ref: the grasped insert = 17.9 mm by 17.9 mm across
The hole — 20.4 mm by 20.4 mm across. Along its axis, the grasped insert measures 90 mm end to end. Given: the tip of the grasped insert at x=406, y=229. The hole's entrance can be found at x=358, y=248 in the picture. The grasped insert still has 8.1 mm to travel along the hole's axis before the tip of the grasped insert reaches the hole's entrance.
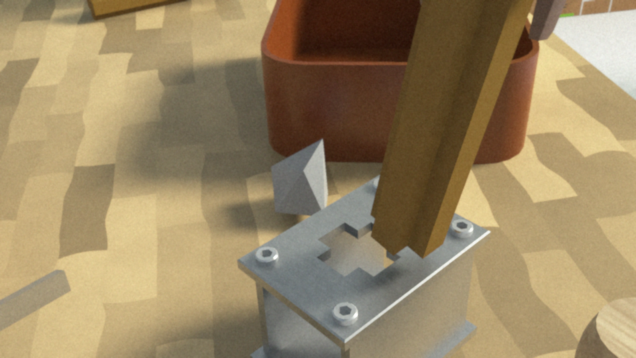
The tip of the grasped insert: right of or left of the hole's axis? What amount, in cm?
Right, 1.2 cm
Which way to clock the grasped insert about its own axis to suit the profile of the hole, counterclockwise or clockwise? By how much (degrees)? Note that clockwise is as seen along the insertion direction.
0°
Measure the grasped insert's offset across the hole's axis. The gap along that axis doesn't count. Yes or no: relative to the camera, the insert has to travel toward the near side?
No
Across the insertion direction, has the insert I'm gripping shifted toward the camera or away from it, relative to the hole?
It has shifted toward the camera.
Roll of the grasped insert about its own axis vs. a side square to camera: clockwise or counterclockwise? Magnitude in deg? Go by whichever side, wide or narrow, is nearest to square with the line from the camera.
Clockwise, 30°
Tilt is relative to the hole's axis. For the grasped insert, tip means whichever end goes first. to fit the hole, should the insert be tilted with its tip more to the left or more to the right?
right
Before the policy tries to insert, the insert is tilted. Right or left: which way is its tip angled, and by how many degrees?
Left, 9 degrees
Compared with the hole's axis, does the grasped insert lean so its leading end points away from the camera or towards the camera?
Away
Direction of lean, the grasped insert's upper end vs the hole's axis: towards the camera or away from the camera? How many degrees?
Towards, 9°
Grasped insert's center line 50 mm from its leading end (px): x=456, y=64
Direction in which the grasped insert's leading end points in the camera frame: [-0.11, 0.71, 0.70]
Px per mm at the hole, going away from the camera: 2.5
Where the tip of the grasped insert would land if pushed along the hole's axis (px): x=404, y=253
